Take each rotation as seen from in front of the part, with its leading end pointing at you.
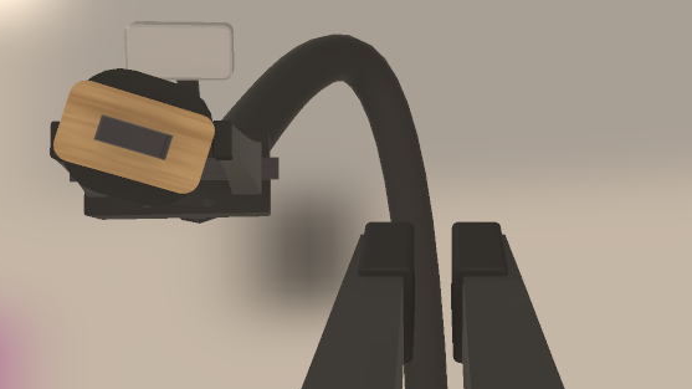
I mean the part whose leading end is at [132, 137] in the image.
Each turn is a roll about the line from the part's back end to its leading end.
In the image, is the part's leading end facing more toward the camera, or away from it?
toward
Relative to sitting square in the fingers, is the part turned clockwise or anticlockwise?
clockwise
